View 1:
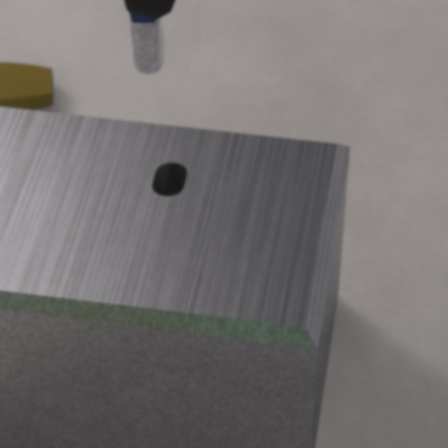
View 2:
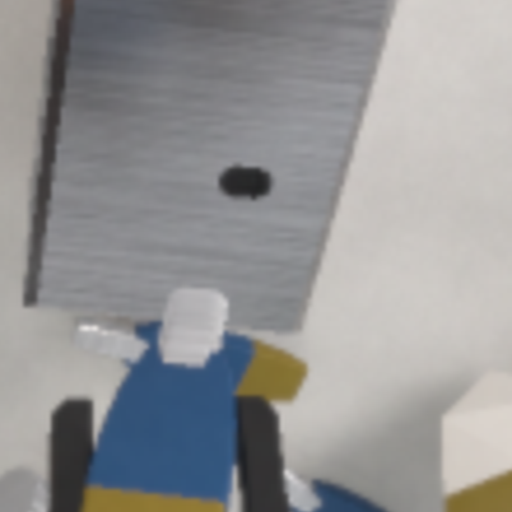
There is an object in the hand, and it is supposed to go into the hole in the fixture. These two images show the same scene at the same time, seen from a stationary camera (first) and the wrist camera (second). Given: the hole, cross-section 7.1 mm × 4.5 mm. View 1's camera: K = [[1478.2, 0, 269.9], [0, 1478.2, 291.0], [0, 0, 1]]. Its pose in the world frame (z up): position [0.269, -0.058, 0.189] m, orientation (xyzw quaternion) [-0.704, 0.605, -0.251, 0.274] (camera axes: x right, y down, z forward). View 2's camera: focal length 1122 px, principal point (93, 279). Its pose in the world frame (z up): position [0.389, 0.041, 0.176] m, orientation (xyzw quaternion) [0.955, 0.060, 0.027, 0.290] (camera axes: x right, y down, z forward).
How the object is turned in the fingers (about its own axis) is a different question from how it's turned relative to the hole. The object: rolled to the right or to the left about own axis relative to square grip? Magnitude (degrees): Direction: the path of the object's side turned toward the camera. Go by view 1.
0.0 degrees
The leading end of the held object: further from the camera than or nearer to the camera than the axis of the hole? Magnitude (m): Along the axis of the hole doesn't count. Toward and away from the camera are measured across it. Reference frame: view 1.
0.009 m nearer
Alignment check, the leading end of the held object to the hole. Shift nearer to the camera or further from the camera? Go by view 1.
Further
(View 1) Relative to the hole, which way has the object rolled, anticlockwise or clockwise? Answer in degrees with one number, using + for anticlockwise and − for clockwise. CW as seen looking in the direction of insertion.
9.4
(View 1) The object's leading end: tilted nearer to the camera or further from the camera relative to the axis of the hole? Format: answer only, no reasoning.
Further
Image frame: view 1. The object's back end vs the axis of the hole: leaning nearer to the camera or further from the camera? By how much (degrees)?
12.2 degrees nearer
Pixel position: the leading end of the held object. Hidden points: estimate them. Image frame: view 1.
(148, 55)
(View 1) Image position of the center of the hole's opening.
(169, 179)
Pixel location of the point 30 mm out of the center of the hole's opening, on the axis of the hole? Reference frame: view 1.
(163, 0)
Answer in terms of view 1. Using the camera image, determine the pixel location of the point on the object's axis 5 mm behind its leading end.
(146, 27)
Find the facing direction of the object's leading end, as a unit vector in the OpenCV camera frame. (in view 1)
[-0.02, 0.52, 0.85]
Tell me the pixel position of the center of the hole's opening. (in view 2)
(245, 182)
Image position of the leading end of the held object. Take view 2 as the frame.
(198, 301)
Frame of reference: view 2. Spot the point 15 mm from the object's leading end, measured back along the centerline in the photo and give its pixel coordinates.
(179, 390)
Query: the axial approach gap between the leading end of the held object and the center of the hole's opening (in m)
0.028
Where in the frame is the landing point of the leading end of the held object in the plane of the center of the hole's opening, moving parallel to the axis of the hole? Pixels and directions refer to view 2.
(177, 174)
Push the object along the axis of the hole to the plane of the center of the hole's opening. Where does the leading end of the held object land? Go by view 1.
(156, 222)
